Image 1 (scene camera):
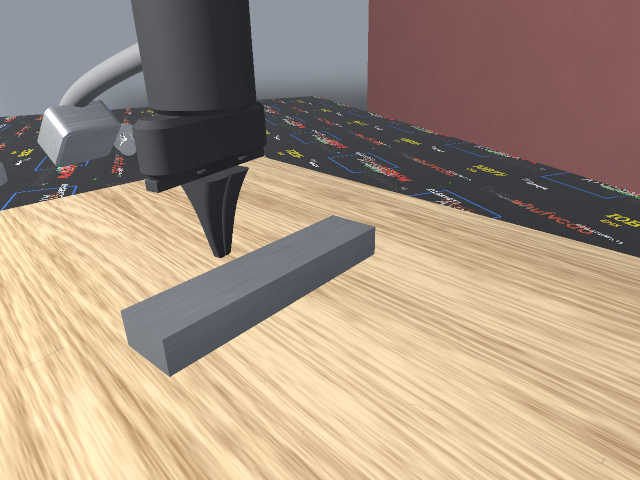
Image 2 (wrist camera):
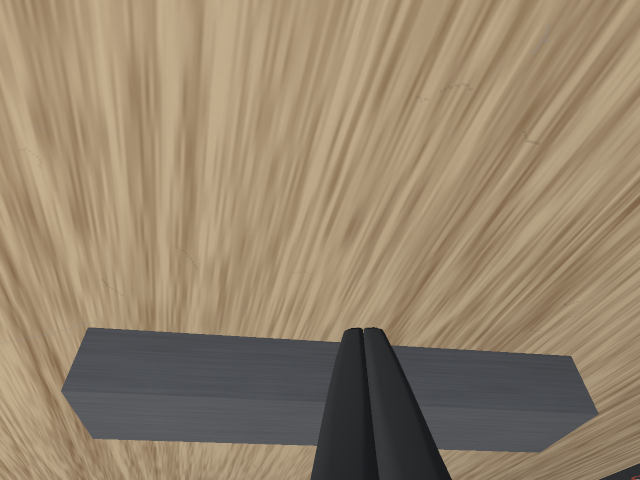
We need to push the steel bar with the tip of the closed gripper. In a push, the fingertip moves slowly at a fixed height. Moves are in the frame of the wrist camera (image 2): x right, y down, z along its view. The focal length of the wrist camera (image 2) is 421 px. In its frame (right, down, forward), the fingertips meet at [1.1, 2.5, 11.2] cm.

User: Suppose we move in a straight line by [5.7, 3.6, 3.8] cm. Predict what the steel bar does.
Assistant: It slides, and turns clockwise by about 15° (seen from above).

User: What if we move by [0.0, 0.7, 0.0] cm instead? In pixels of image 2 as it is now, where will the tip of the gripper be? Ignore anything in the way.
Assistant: [362, 358]
